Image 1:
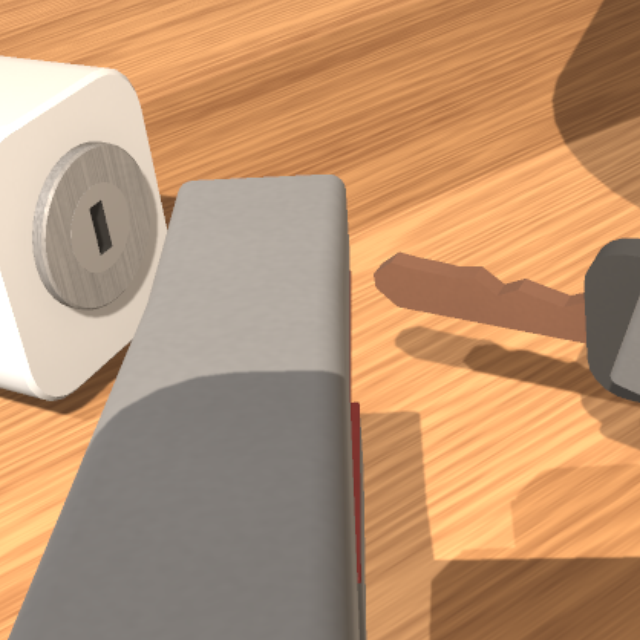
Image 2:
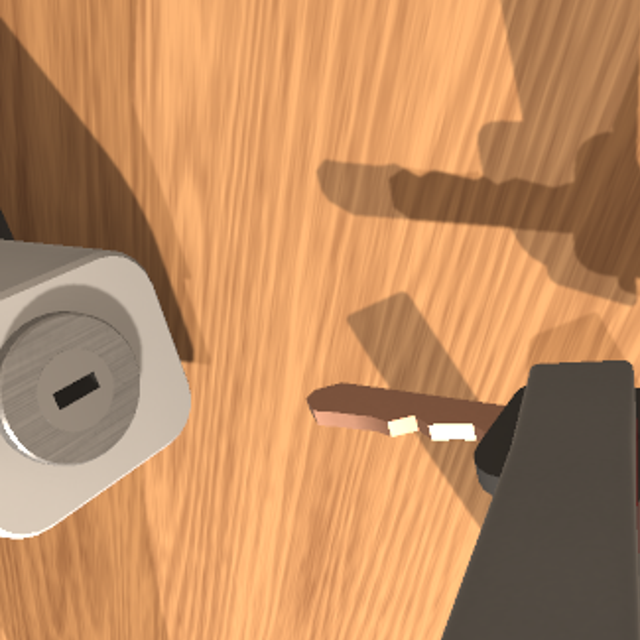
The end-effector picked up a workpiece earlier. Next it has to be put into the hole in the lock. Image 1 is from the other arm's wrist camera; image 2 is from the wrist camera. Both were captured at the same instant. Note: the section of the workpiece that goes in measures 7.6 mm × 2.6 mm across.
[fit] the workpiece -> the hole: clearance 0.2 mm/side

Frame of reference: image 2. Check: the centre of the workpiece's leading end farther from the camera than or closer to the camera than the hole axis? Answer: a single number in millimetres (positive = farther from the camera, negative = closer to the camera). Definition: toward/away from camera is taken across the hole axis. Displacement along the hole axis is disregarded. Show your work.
Image 2: tip at (312, 401), hole at (76, 390)
Image 1: tip at (378, 275), hole at (100, 227)
Let g be the gap along the axis, d the offset away from image 2's camera, and s the offset downward in image 2
s ≈ -3.9 mm
In image 2 it looks 28.7 mm out along the axis: 0.65 g + 0.76 d + 0.01 s = 28.7
In image 1 it looks -0.5 mm across the axis (down is positive): 1.0 d - 0.02 s = -0.5
Solving: g = 44.9 mm, d = -0.6 mm
So: -0.6
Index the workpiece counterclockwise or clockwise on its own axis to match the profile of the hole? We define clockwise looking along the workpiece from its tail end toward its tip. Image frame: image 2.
Clockwise
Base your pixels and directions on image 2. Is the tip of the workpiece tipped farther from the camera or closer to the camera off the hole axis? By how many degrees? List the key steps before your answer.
Tip at (312, 401)
30 mm back along its center line: (497, 429)
If it were straight, that would be at (497, 429)
The difference has a component of 0.0 px closer to the camera
At about 3.07 px/mm, that's 0.0 / 3.07 = 0.0 mm
Its tail end leans asin(0.0 / 30) = 0° that way
So: 0 deg
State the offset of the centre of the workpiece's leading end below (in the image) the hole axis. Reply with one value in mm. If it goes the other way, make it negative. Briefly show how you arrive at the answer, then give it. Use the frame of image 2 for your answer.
Tip at (312, 401), hole at (76, 390)
Gap along the axis ≈ 44.9 mm
Pushed straight in, it lands at (77, 366)
Its miss has a component of 24.3 px up in the image
Scale that way ≈ 6.16 px/mm
Offset = 24.3 / 6.16 = 3.9 mm
So: -3.9
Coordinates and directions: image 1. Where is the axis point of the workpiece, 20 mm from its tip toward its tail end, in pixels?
(515, 300)
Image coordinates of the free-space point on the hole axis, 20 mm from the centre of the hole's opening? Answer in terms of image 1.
(211, 248)
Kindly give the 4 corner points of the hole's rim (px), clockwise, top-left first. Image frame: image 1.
(88, 208), (101, 199), (112, 246), (100, 255)
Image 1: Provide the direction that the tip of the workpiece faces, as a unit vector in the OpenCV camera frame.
[-0.87, -0.19, 0.45]
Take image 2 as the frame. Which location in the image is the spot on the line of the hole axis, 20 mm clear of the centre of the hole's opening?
(175, 406)
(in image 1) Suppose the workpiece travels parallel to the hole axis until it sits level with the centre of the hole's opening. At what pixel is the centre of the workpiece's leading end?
(117, 227)
